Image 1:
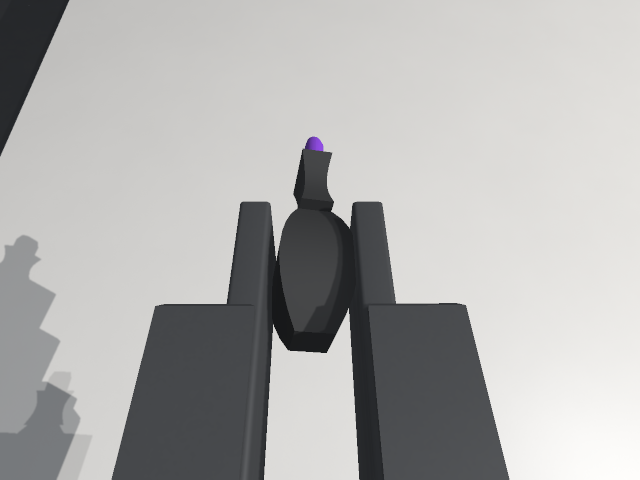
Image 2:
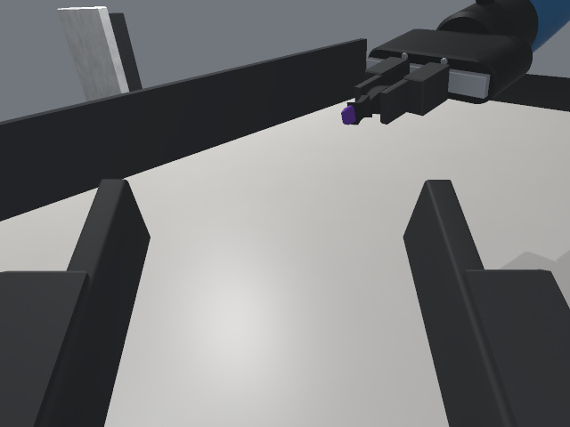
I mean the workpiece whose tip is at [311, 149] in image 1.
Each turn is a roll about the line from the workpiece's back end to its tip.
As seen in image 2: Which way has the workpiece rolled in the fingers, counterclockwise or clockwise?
Counterclockwise

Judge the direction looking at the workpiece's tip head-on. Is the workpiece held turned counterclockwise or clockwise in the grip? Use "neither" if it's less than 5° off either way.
Counterclockwise

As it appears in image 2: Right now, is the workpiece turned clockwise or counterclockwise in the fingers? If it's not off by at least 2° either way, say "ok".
Counterclockwise

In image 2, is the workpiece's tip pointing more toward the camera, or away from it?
Toward
